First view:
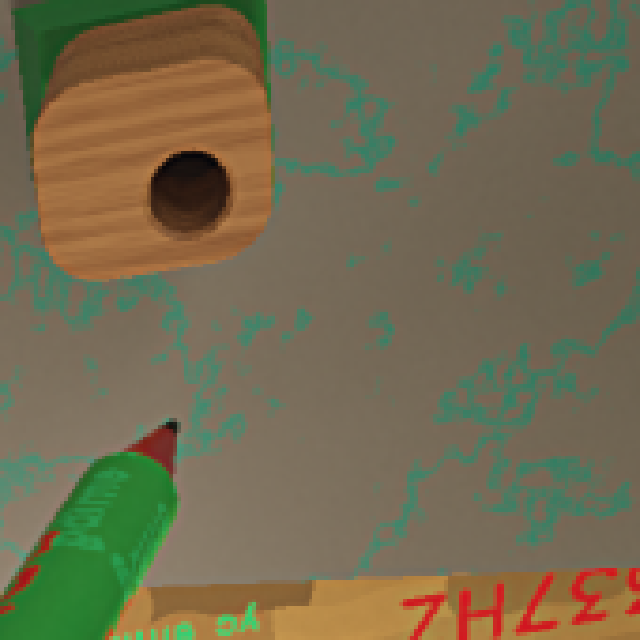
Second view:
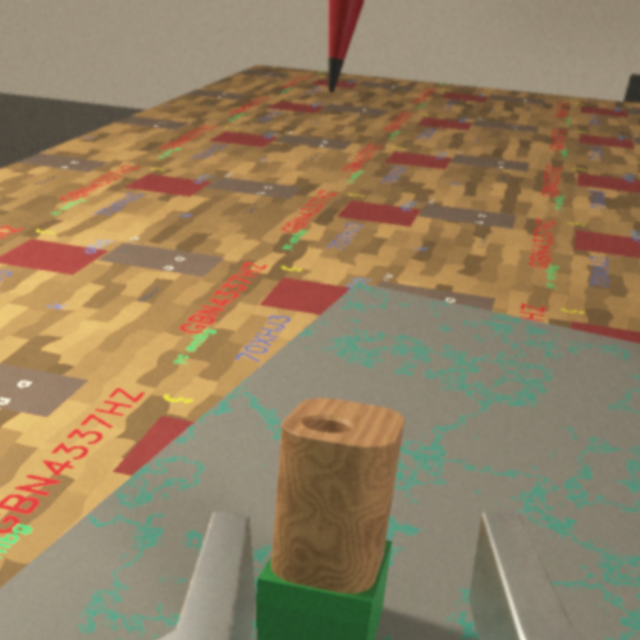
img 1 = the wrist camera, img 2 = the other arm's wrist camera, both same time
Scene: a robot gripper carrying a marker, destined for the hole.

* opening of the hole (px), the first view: x=188, y=193
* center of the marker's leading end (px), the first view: x=173, y=423
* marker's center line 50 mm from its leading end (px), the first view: x=86, y=567
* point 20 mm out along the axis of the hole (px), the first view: x=188, y=223
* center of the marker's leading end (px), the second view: x=331, y=91
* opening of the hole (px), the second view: x=327, y=423
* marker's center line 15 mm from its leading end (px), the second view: x=341, y=26
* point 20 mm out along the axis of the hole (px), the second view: x=334, y=361
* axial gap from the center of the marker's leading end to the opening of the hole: 89.9 mm
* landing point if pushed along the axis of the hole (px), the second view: x=302, y=416
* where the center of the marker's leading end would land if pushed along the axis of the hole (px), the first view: x=178, y=244

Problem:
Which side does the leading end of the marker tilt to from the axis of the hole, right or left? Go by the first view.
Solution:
right

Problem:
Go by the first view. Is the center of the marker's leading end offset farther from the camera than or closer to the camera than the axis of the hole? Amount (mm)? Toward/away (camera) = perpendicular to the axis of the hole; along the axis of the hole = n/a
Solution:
farther, 9.2 mm
